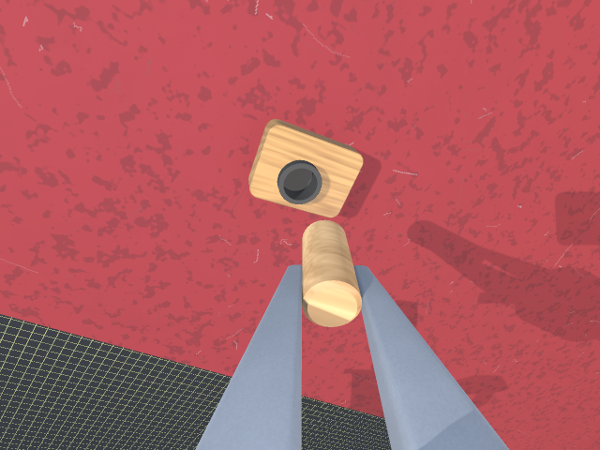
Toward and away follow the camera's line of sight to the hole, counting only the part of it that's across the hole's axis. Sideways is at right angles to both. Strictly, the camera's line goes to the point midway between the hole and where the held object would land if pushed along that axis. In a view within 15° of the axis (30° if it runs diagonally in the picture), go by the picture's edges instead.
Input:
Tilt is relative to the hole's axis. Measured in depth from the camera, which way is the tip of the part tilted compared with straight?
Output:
Away from the camera
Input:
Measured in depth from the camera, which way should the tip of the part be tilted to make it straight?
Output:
Toward the camera
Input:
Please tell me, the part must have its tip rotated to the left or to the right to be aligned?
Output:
To the left.
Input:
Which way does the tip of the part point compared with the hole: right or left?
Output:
Right
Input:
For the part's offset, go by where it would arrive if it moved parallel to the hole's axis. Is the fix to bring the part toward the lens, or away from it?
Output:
Toward the lens, 4 mm.
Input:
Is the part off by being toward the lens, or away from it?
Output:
Away from the lens, 4 mm.
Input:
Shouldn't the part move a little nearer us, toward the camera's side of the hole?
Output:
Yes
